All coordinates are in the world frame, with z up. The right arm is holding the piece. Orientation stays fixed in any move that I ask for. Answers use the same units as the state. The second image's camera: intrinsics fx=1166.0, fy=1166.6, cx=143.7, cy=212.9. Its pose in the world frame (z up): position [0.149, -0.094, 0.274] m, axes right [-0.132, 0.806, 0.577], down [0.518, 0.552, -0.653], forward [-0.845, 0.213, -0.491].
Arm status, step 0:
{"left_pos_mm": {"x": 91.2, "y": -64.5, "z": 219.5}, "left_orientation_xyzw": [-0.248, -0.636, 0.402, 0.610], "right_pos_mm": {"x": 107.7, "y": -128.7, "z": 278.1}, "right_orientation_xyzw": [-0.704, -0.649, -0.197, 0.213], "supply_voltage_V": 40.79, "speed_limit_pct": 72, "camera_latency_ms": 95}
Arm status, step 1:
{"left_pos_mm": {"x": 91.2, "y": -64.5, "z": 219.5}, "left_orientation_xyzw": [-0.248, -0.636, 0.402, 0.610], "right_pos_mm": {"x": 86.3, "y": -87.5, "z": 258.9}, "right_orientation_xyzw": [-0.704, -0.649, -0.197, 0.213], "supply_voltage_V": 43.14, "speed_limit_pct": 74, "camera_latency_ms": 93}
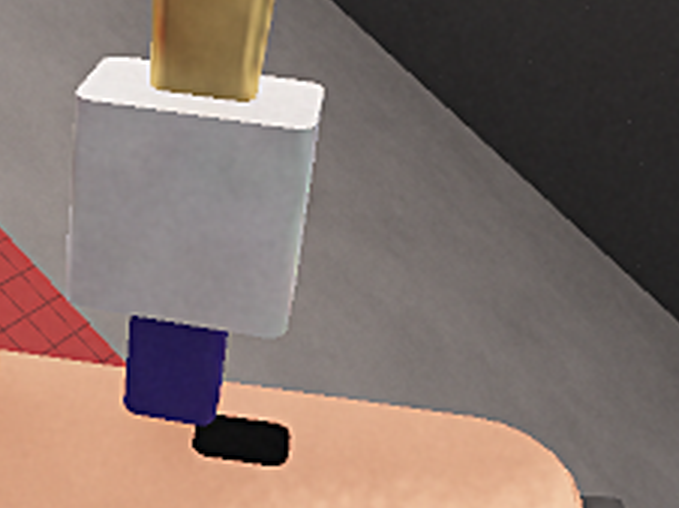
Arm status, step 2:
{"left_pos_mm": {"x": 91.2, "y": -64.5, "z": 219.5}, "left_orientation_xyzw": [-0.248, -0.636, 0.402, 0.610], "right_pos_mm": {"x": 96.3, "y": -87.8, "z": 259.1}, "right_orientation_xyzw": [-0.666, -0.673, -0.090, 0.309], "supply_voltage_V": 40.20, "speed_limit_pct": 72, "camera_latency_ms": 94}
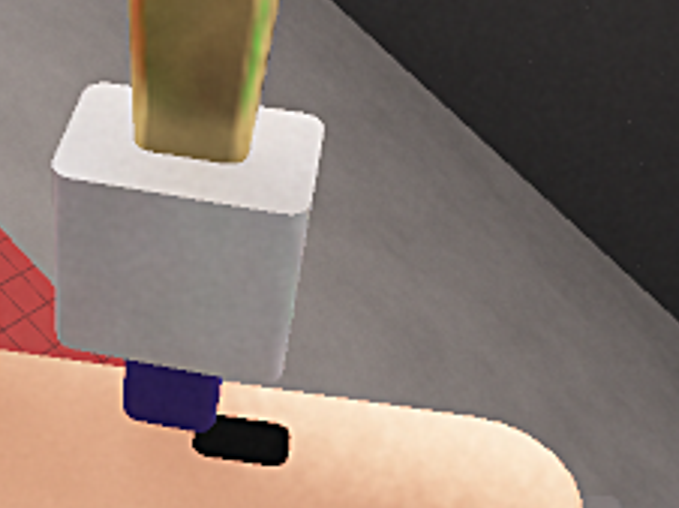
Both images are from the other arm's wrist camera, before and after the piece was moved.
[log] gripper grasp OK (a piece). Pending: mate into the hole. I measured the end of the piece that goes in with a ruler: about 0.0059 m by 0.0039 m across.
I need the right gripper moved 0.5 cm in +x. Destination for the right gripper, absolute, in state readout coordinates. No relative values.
{"x": 101.3, "y": -87.8, "z": 259.1}

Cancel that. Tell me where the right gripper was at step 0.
{"x": 107.7, "y": -128.7, "z": 278.1}
